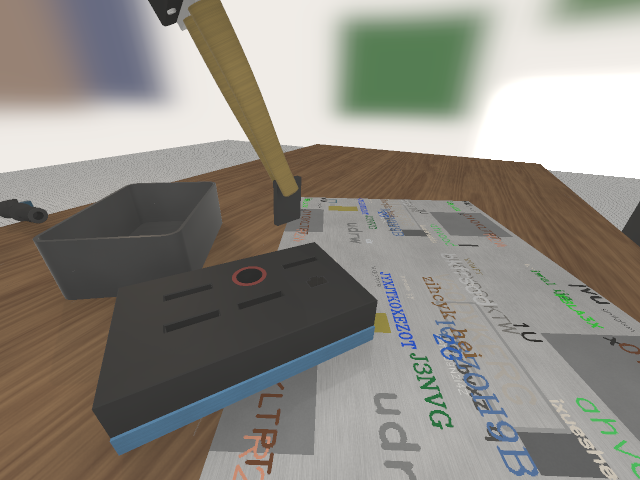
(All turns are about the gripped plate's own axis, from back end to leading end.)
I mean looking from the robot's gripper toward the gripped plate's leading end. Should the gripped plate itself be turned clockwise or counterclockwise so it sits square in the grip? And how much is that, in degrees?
19° clockwise
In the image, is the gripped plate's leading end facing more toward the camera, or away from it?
away
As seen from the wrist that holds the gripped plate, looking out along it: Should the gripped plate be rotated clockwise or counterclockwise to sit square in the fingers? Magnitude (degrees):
19° clockwise
